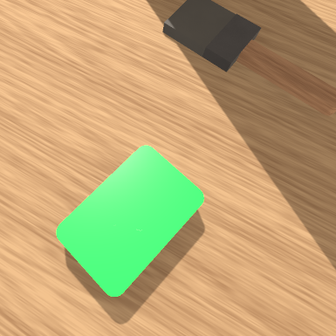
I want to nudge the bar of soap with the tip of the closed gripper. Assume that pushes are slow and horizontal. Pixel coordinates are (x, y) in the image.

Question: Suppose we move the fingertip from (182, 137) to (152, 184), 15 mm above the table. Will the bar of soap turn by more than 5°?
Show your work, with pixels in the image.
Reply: In the image, it goes mostly down.
The center of mass is at (131, 217).
The push's line passes through the center of mass.
Pushing down, through the center of mass, slides it with almost no turn.
Answer: No.
